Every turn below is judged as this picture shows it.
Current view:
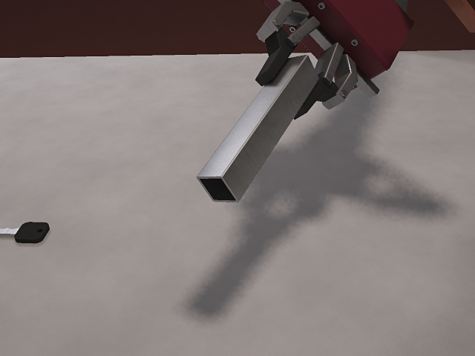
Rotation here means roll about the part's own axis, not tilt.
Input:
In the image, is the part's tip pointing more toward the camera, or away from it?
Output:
Toward
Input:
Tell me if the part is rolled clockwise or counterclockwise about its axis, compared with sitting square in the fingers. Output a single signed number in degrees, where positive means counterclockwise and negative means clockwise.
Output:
-22
